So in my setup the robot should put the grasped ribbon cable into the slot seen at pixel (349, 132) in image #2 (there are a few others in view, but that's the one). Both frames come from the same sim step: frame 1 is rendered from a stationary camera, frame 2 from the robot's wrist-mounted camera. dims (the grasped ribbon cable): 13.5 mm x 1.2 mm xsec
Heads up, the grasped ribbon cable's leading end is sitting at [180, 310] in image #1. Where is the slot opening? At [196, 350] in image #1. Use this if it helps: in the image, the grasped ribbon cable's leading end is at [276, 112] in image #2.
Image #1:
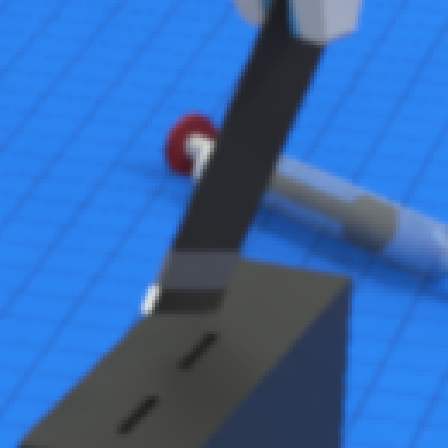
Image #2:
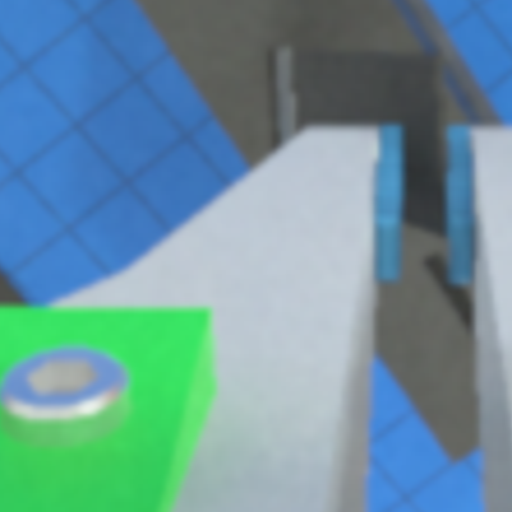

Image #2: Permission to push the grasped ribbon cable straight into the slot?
No. Tilt the grasped ribbon cable's tail end 14° left and 12° farther from the camera, pivoting on its leading end. Roll it 31° counterclockwise, as seen from its tail end. Move the grasped ribbon cable 7.6 mm right and 3.9 mm farther from the camera. Then guide it straight in.
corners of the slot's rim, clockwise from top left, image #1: [207, 331], [219, 333], [186, 369], [174, 366]
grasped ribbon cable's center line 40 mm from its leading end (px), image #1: [283, 62]
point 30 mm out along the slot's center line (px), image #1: [206, 148]
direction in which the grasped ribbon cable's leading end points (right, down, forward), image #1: [-0.36, 0.82, 0.44]
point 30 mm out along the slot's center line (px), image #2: [366, 231]
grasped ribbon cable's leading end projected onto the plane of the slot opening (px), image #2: [275, 105]
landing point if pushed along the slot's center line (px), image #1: [179, 327]
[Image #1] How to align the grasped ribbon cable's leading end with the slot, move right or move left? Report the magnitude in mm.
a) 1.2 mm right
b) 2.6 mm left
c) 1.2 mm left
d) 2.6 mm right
d
